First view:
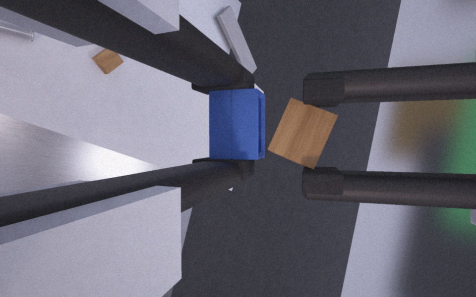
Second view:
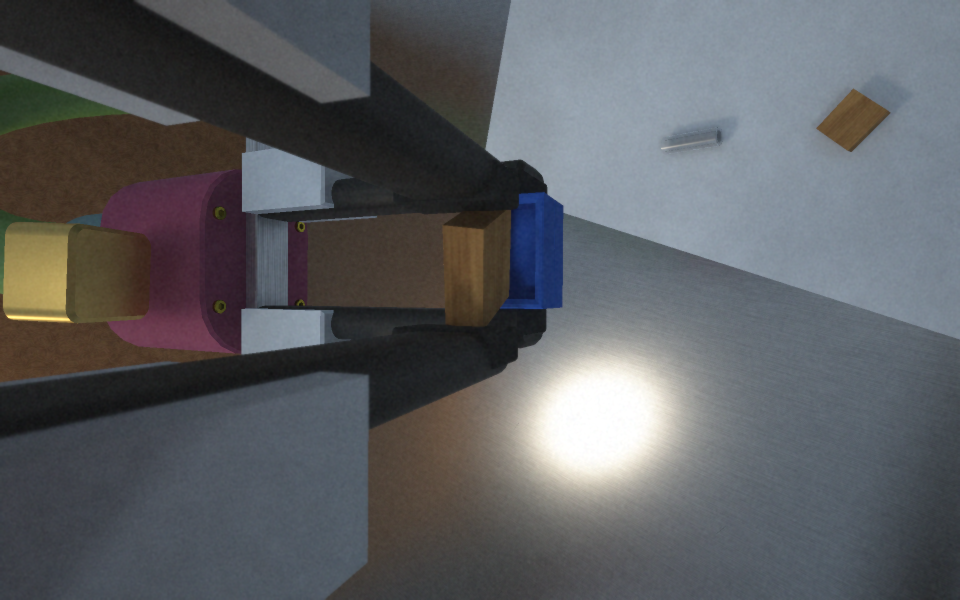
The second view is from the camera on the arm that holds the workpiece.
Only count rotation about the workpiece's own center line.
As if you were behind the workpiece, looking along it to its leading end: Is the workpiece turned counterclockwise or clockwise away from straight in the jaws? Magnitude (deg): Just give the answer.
clockwise, 8°

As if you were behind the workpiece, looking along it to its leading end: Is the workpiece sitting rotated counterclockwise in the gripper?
no

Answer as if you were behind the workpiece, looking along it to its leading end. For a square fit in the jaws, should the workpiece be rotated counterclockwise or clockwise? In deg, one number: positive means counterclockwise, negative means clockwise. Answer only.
8
